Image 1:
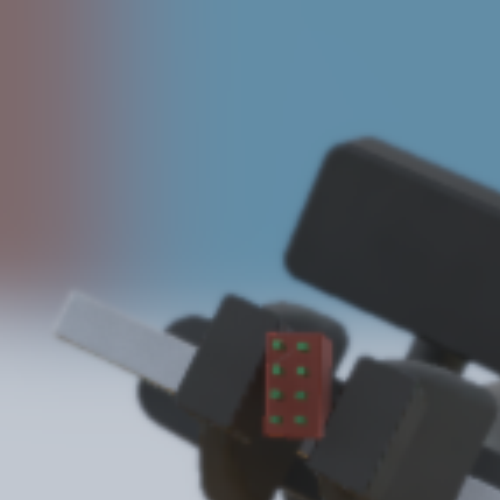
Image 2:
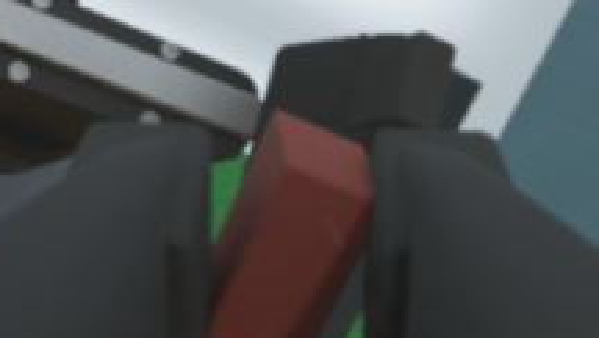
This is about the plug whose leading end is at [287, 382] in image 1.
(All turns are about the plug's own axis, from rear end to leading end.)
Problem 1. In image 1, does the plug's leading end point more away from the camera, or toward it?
toward
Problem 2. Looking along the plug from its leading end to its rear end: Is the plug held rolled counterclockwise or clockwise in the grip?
counterclockwise
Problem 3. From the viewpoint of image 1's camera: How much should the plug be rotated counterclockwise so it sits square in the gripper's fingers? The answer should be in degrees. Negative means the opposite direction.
-23
